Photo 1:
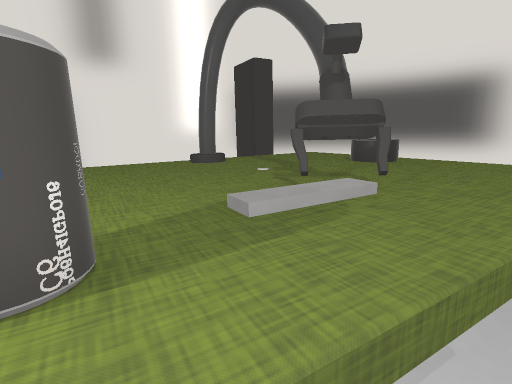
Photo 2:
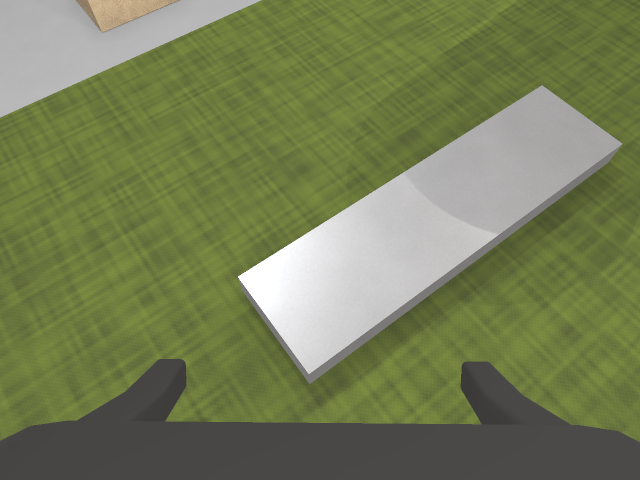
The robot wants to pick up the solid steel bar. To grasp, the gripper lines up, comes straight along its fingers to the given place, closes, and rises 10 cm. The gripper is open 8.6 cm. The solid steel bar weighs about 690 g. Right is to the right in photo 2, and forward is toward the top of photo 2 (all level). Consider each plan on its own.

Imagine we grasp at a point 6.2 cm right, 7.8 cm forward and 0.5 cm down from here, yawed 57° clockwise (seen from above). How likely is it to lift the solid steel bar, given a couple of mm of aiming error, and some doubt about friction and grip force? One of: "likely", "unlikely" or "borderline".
borderline

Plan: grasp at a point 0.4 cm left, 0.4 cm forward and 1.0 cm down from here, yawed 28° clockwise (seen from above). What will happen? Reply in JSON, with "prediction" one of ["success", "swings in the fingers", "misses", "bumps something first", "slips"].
{"prediction": "slips"}

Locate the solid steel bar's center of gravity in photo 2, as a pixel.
(442, 213)

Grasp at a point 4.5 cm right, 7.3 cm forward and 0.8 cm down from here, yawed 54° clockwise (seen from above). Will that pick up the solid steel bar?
Yes.

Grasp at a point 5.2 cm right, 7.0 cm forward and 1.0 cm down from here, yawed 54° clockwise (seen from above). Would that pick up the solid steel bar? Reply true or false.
true
